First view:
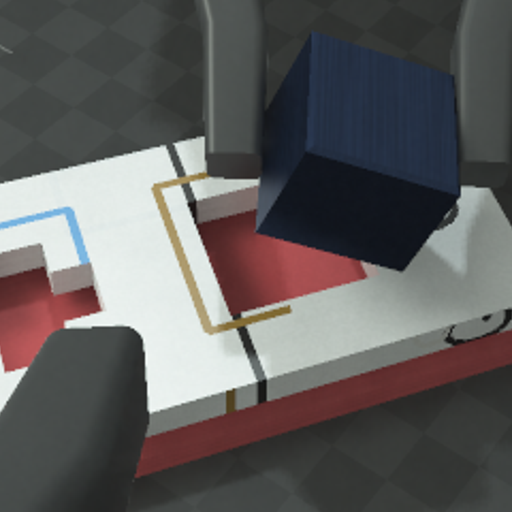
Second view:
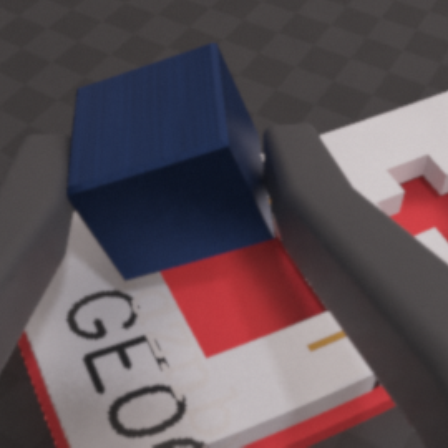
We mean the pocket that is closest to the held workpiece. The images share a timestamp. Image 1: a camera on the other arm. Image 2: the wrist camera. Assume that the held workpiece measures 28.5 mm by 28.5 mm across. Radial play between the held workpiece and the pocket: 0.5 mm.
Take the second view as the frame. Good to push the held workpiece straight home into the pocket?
Not yet. Tilt the held workpiece's back end 21° right, pivoting on its leading end. Twist it 21° counterclockwise, as seen from its back end. Shift the held workpiece 0.95 cm right and 0.31 cm closer to the camera. Then guide it straight in.
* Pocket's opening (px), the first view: (281, 238)
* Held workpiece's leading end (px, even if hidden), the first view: (330, 194)
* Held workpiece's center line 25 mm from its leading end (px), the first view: (385, 110)
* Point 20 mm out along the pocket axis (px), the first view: (281, 167)
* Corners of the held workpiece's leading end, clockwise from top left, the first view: (267, 121), (395, 159), (395, 269), (258, 233)
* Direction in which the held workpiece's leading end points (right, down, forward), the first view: [-0.43, 0.63, 0.65]
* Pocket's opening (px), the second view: (242, 277)
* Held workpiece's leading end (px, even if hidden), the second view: (196, 207)
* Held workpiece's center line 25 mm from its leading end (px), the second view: (144, 114)
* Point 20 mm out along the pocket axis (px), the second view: (247, 213)
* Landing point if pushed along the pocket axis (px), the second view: (196, 264)
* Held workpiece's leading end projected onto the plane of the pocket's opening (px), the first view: (328, 255)
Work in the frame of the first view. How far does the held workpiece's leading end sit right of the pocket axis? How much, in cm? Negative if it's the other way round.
0.91
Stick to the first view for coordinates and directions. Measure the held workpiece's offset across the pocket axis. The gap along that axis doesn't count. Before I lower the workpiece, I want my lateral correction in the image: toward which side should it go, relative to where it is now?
The left.
